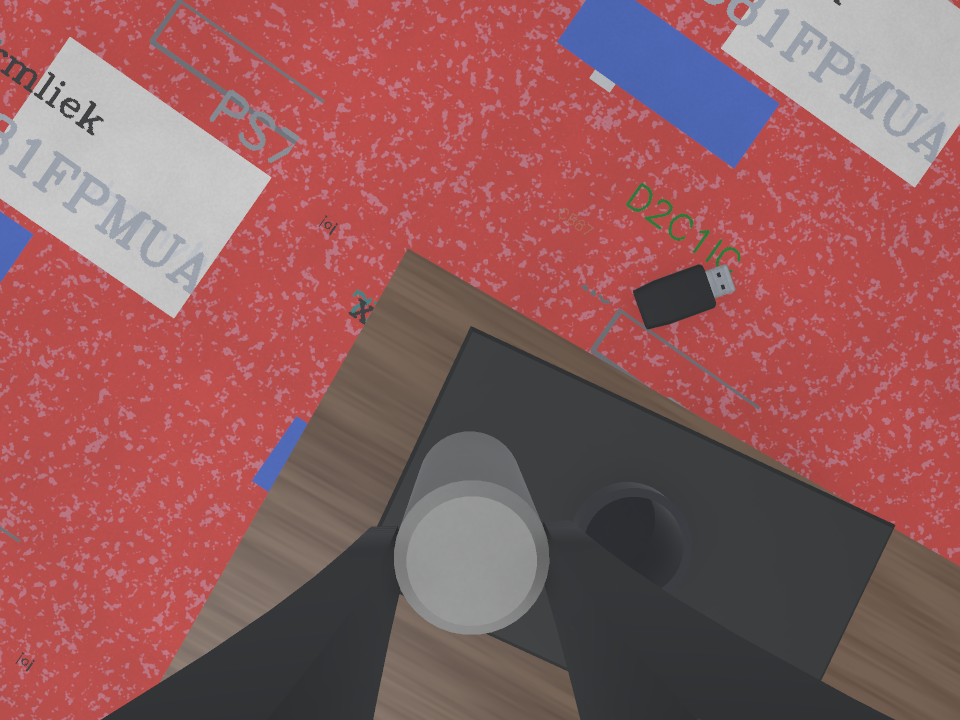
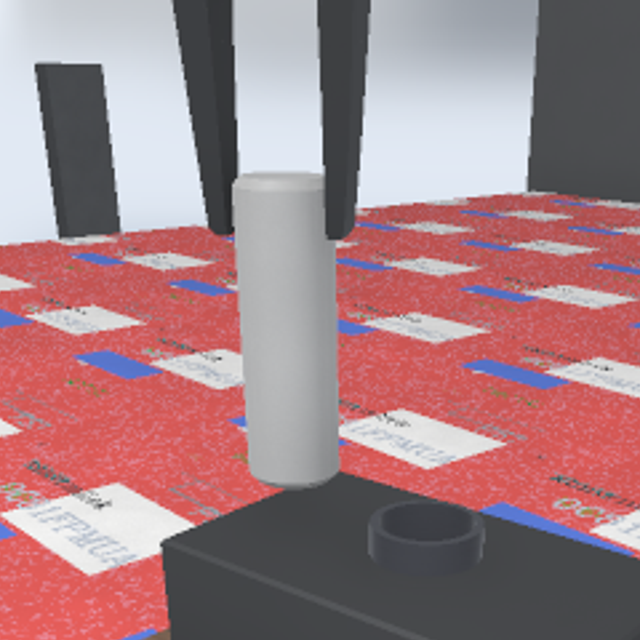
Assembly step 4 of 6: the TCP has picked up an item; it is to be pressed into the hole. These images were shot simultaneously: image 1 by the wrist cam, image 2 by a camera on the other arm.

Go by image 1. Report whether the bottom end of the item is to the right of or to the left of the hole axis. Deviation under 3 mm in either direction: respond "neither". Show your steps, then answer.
Leading end at [469, 480], hole at [633, 546]
Gap along the axis ≈ 2.3 mm
Pushed straight in, it lands at [469, 479]
Its miss has a component of 164.0 px left
Scale that way ≈ 4.36 px/mm
Offset = 164.0 / 4.36 = 37.6 mm
So: Left
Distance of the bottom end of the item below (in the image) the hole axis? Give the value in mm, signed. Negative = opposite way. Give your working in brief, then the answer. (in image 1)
Leading end at [469, 480], hole at [633, 546]
Gap along the axis ≈ 2.3 mm
Pushed straight in, it lands at [469, 479]
Its miss has a component of 68.1 px toward the top of the picture
Scale that way ≈ 4.35 px/mm
Offset = 68.1 / 4.35 = 15.7 mm
So: -15.7
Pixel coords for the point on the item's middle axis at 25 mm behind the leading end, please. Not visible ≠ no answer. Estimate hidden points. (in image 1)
[470, 501]
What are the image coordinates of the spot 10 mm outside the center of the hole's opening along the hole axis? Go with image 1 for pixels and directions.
[642, 557]
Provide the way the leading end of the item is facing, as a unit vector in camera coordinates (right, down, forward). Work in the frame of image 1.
[-0.02, -0.03, 1.00]
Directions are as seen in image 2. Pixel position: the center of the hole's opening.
[426, 521]
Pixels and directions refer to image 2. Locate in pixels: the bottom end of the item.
[294, 475]
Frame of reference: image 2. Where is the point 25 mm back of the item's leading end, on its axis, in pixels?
[290, 378]
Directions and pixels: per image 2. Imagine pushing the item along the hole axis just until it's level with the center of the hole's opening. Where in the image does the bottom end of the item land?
[295, 484]
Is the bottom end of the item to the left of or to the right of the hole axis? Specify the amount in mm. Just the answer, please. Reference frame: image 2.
32.4 mm left
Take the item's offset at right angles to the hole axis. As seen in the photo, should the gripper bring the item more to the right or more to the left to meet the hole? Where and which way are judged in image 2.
It should bring it more to the right.
